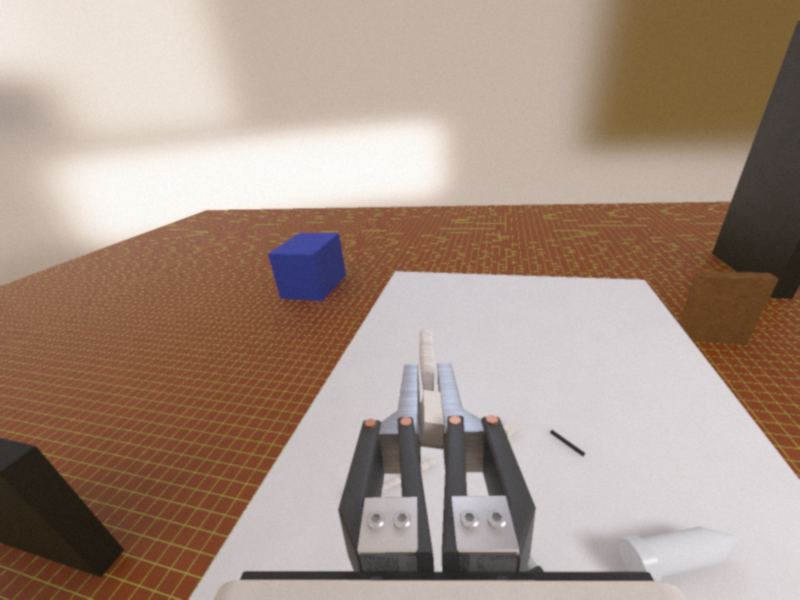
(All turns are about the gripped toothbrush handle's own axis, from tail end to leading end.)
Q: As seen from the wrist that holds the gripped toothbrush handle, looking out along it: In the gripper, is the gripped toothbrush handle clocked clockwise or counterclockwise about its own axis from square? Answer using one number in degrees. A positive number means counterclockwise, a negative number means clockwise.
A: -12
